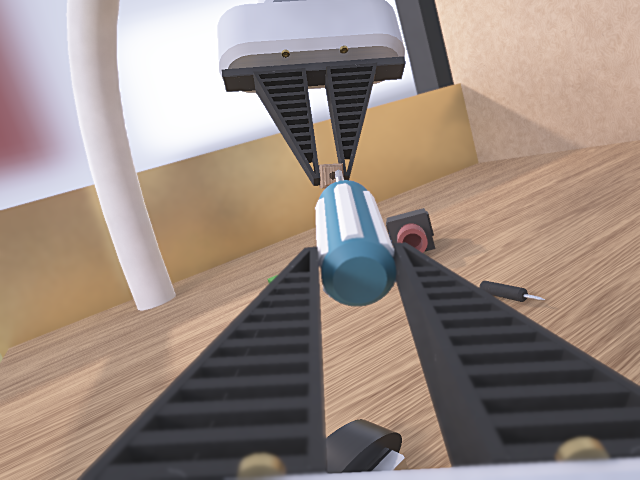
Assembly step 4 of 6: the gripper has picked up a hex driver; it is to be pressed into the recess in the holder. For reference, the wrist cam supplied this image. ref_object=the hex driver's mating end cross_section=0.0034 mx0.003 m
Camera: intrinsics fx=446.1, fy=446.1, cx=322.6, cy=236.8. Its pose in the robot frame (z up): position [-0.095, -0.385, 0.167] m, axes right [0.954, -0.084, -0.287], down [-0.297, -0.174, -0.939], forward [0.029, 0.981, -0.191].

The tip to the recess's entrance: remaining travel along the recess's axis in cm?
Unclear from nearly end-on: probably 0.40 to 2.80 cm. A look from the side would settle it.
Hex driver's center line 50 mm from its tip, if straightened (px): [353, 171]
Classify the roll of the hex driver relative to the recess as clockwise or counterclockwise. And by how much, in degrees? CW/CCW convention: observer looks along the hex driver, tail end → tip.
Unclear from this view: probably between 15° clockwise and 20° counterclockwise. I'd look again from closer, or from another side.
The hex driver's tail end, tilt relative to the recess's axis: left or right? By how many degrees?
Left, 2°
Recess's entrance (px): [333, 175]
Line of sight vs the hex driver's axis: 17°
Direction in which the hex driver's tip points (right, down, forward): [-0.03, -0.42, 0.91]
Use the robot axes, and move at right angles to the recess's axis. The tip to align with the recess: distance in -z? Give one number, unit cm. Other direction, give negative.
0.11
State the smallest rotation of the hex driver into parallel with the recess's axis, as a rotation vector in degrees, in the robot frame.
[-16, 0, 7]
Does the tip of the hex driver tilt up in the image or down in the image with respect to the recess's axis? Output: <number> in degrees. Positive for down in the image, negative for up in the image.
-17
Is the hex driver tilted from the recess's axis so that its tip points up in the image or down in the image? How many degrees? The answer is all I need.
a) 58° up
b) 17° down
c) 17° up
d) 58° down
c
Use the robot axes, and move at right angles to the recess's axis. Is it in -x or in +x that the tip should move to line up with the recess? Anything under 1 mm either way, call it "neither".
neither
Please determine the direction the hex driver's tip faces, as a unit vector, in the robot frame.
[0.13, 0.96, 0.23]
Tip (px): [338, 173]
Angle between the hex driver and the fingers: 0°
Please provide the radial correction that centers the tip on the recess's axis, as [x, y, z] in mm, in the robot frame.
[-0.4, 0.0, -1.1]
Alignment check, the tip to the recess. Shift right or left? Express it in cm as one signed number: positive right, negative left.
0.00
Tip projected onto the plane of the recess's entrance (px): [333, 173]
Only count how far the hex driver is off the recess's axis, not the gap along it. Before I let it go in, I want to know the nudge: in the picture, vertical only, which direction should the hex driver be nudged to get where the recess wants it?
Down
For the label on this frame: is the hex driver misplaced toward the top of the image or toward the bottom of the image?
Top
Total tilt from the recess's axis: 18°
